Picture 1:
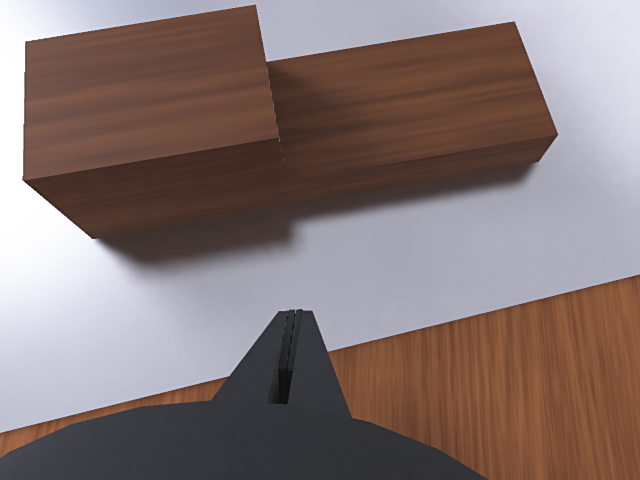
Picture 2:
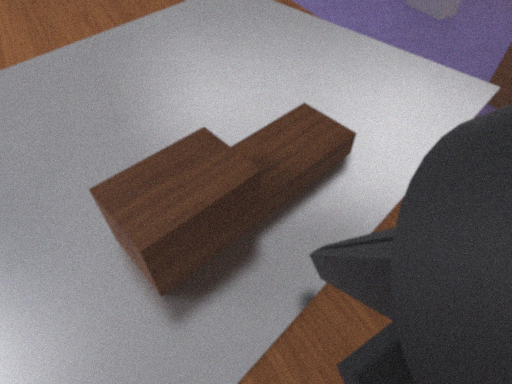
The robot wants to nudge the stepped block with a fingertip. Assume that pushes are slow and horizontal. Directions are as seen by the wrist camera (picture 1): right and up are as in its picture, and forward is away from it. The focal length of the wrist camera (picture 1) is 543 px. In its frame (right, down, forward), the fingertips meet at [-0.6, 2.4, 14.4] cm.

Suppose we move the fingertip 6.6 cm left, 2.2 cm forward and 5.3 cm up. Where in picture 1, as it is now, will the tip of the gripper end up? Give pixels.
[83, 145]

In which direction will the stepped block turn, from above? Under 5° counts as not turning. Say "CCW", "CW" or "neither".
CW

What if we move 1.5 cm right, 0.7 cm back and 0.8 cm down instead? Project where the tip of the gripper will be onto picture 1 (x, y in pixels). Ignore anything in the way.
[354, 367]
